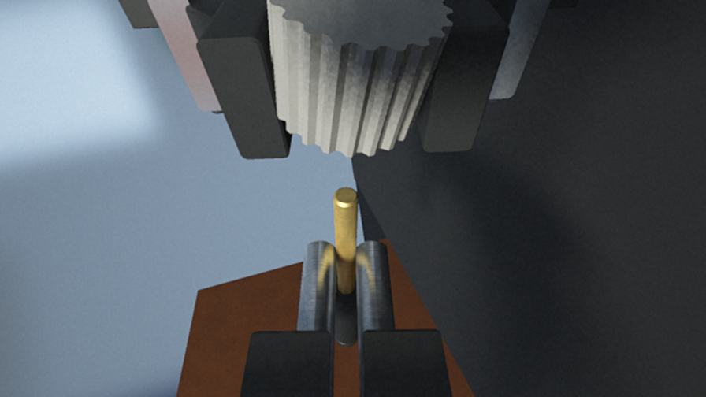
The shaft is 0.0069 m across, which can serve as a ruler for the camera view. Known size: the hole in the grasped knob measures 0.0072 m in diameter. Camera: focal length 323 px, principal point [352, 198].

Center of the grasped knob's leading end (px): [346, 104]
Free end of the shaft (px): [345, 195]
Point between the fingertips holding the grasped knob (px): [354, 105]
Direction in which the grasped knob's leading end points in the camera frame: [-0.14, 0.55, 0.82]
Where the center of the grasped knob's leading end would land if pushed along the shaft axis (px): [346, 191]
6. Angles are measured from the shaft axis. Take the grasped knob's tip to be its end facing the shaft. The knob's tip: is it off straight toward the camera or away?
Away, by 4.1°.
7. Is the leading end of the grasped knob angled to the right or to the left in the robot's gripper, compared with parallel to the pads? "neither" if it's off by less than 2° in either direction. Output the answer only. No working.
Left
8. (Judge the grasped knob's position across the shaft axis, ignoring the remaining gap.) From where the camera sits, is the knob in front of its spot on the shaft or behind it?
behind
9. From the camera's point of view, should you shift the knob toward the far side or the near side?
The near side
